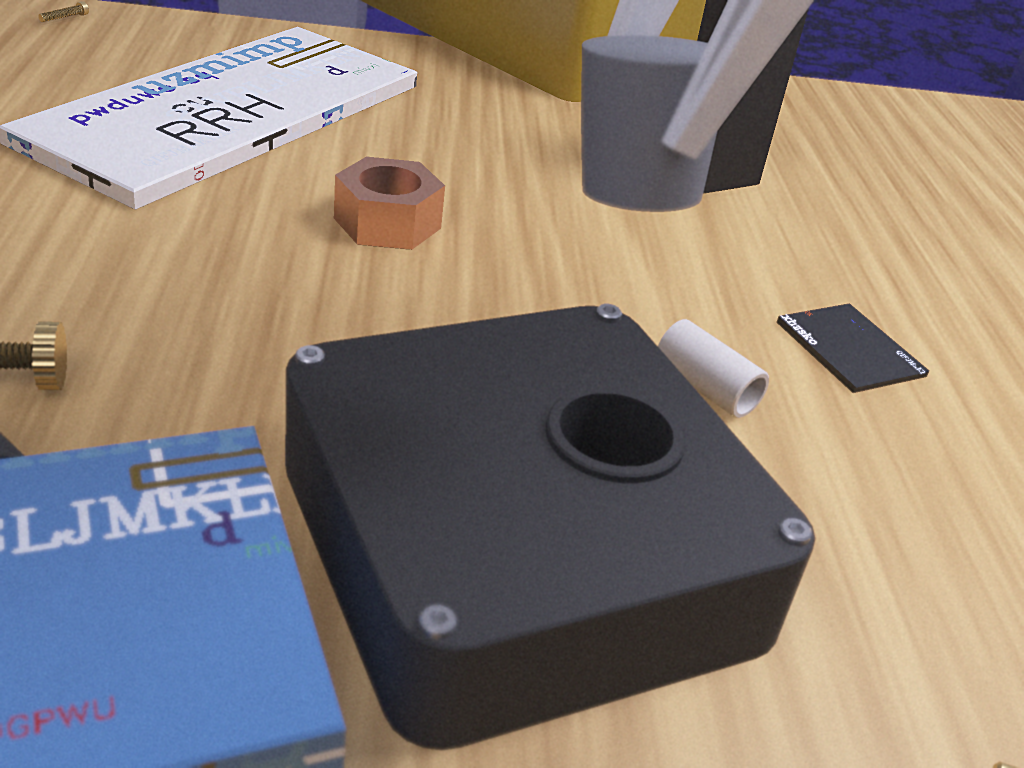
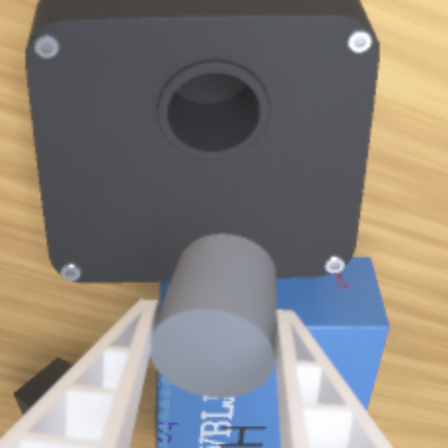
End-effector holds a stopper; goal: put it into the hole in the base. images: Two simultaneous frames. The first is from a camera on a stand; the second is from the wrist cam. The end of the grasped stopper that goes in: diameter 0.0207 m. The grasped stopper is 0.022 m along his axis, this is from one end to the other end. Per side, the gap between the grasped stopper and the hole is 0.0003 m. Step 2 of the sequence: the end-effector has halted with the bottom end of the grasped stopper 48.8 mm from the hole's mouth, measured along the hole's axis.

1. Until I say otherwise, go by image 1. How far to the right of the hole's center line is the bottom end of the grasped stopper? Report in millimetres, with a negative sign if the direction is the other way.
-4.5

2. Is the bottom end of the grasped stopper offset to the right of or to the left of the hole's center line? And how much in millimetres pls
4.5 mm left

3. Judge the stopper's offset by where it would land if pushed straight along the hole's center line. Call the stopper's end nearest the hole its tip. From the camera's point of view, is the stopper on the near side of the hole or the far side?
The near side.

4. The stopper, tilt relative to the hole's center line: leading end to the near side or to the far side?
near side

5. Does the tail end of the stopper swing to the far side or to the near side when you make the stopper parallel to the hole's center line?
near side

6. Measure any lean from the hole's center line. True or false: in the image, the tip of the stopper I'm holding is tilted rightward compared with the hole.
True

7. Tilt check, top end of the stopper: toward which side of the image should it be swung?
Right
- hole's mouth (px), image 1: [616, 428]
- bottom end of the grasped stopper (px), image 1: [641, 192]
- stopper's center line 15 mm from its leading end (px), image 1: [651, 96]
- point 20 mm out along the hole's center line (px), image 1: [637, 339]
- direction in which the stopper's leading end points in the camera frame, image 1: [-0.05, 0.89, 0.45]
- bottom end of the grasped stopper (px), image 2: [227, 272]
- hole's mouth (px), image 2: [213, 113]
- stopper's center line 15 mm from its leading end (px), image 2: [216, 327]
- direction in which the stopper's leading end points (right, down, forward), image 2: [0.14, -0.63, 0.77]
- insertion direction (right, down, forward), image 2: [-0.05, -0.63, 0.77]
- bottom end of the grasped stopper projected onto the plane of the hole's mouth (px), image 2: [212, 133]
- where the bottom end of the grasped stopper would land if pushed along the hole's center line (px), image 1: [590, 432]
